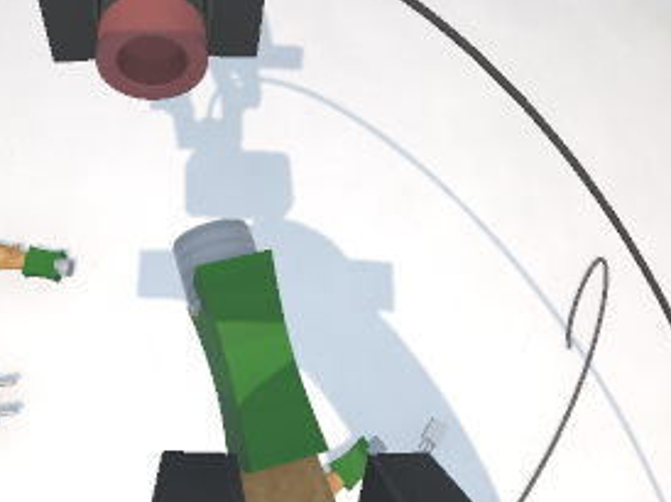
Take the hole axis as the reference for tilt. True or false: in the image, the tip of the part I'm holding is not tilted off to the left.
False
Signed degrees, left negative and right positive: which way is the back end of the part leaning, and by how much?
+15°
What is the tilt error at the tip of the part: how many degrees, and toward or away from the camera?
9° toward the camera
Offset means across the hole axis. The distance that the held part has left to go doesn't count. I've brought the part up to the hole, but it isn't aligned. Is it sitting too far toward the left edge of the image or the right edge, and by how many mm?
The right edge, 8.2 mm
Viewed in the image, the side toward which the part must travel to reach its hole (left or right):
Left
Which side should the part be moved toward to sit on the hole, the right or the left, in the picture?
left
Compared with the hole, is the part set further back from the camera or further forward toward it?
Further back
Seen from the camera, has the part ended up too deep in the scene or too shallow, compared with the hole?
Too deep
